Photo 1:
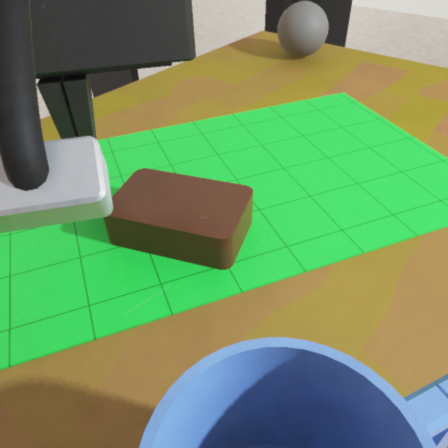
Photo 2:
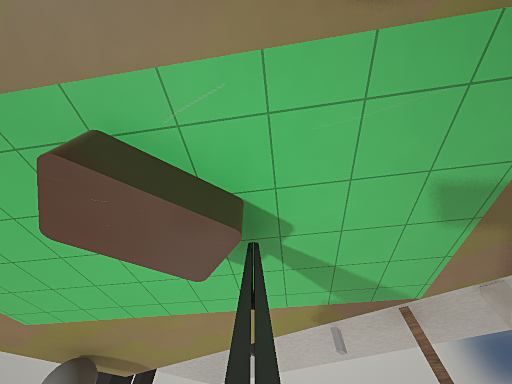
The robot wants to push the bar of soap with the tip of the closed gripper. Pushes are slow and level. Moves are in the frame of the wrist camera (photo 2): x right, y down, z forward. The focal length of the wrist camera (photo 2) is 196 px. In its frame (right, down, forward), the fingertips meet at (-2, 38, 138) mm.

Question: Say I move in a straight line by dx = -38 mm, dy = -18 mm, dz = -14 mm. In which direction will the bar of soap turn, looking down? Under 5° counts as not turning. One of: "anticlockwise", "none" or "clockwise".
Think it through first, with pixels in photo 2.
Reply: The push goes from (253, 246) to (192, 223).
In photo 2, it goes mostly left.
The center of mass is at (153, 217). Projected to the push's height, it's at (158, 210).
The push's line passes through the center of mass.
Pushing left, through the center of mass, slides it with almost no turn.
Answer: none
